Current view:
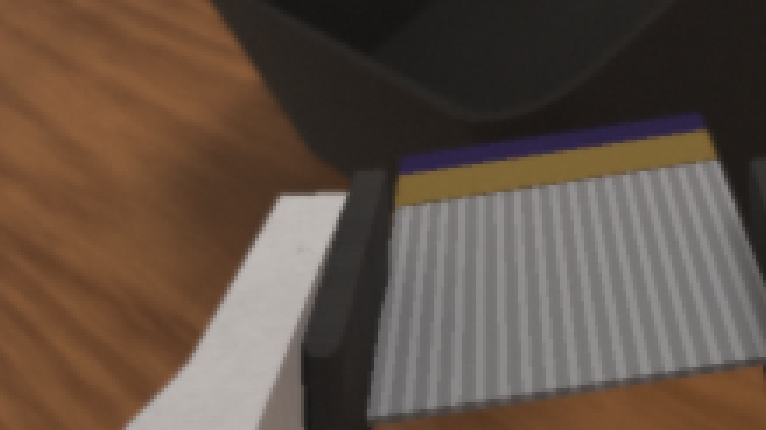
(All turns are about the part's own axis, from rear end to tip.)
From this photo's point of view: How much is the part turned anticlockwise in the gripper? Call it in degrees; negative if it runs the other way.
6
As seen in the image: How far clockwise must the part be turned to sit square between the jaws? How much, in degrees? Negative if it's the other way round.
6
